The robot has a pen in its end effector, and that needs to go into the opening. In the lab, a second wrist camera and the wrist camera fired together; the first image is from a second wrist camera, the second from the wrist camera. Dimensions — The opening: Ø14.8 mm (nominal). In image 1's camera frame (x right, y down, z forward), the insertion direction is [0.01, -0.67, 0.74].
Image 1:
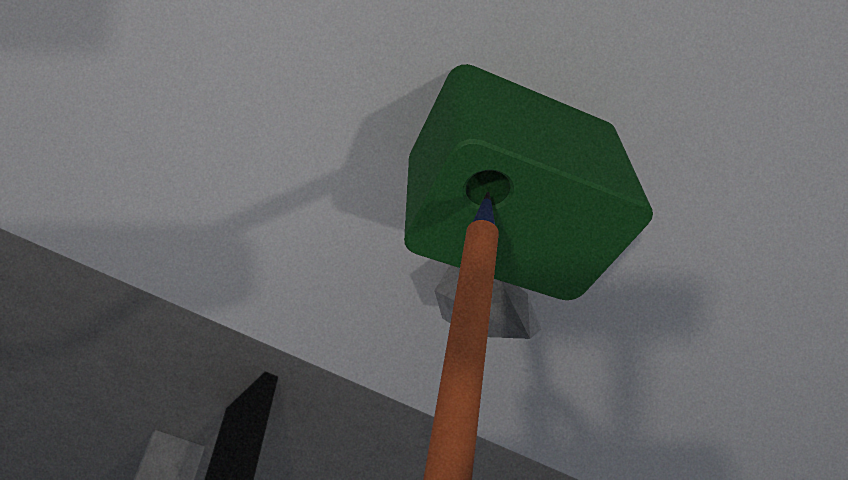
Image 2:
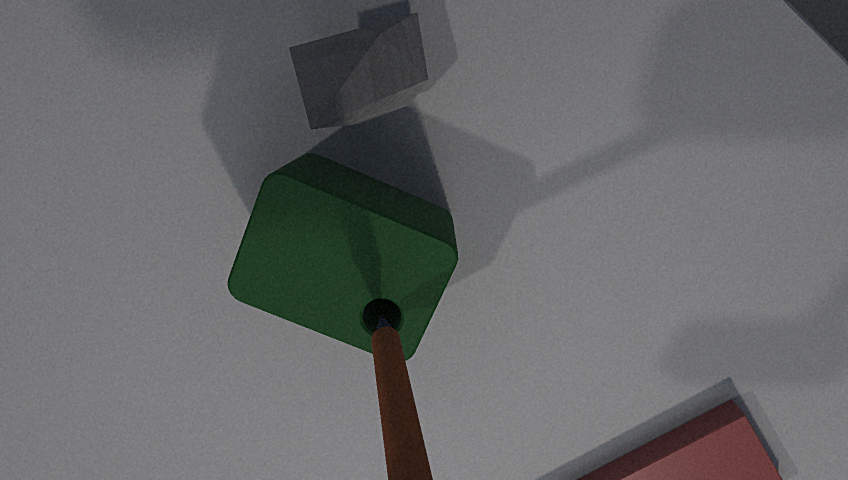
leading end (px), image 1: (488, 192)
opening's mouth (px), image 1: (488, 190)
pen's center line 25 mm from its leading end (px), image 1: (481, 243)
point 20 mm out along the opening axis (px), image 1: (492, 230)
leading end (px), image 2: (381, 316)
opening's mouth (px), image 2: (381, 317)
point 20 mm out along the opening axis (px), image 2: (376, 341)
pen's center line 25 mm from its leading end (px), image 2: (386, 346)
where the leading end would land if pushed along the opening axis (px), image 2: (381, 315)
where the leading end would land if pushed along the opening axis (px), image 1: (488, 192)
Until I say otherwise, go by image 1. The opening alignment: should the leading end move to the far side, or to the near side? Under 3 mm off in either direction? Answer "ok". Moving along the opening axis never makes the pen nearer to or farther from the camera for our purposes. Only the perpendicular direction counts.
ok
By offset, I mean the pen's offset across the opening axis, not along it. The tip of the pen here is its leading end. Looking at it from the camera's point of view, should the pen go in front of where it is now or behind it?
front
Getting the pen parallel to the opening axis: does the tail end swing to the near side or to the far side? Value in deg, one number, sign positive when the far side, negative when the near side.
+2
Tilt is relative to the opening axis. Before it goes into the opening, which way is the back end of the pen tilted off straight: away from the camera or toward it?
The back end is tilted 2° toward the camera.
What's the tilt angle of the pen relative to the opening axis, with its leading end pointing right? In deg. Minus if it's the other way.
+9
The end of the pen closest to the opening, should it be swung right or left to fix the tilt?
It should be swung left.
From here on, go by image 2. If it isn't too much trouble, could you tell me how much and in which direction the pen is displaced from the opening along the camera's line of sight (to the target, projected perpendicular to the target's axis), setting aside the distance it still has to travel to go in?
0.7 mm toward the camera
